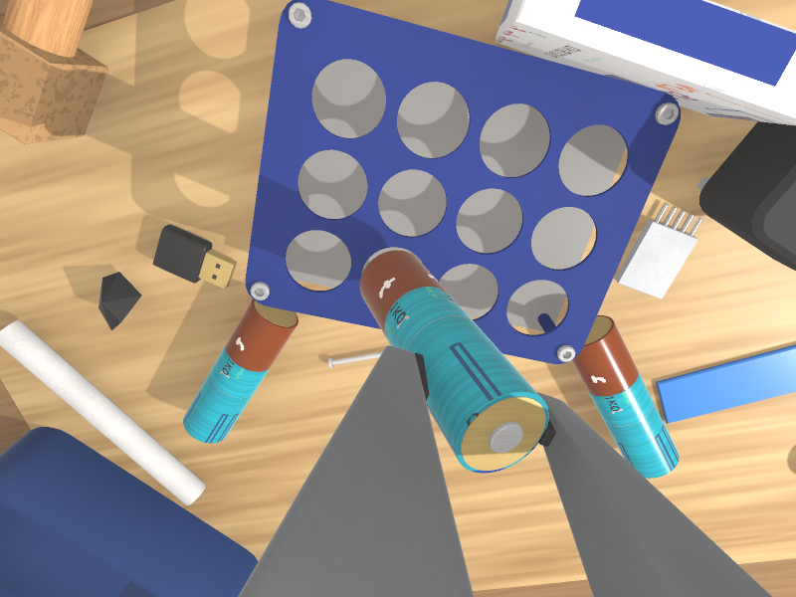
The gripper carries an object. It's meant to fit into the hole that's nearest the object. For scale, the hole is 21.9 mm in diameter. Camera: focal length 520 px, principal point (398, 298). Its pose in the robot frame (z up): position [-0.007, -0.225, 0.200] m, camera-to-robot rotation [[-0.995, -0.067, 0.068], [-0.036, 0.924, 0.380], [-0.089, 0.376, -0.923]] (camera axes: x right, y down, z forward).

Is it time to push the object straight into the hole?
Not yet. Tilt the object's back end 18° left and 7° closer to the camera, pivoting on its tip. Move the object 0.7 mm right and 4.5 mm farther from the camera. Then guide it straight in.
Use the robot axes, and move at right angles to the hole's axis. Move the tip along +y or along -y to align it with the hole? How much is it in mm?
+y, 4.4 mm
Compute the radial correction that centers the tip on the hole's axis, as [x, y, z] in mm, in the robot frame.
[-1.0, 4.4, -0.2]
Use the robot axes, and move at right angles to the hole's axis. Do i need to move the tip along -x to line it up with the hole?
Yes
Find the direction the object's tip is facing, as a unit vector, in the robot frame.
[0.42, -0.11, -0.90]
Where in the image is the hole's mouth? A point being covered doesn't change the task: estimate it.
(393, 278)
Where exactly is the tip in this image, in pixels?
(392, 280)
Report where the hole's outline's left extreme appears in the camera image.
(361, 279)
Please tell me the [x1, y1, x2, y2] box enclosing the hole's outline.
[361, 247, 426, 307]
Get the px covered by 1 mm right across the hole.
3.0
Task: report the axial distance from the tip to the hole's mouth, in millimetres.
13.4 mm
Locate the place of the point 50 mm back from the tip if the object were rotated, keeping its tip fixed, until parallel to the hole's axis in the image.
(395, 364)
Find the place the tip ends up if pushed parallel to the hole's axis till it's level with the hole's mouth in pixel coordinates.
(391, 265)
